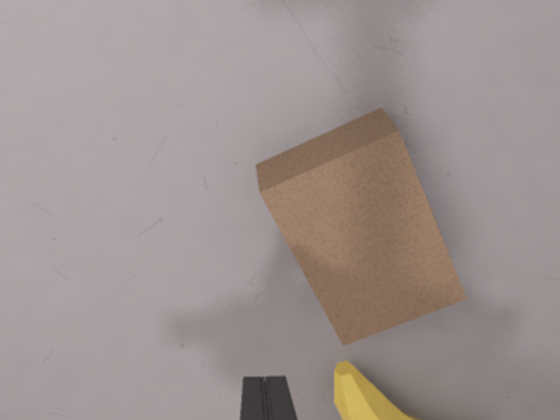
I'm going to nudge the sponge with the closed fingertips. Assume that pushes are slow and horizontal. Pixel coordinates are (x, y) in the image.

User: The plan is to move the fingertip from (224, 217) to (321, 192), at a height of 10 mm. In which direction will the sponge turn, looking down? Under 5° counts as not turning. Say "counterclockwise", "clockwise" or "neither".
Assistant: clockwise
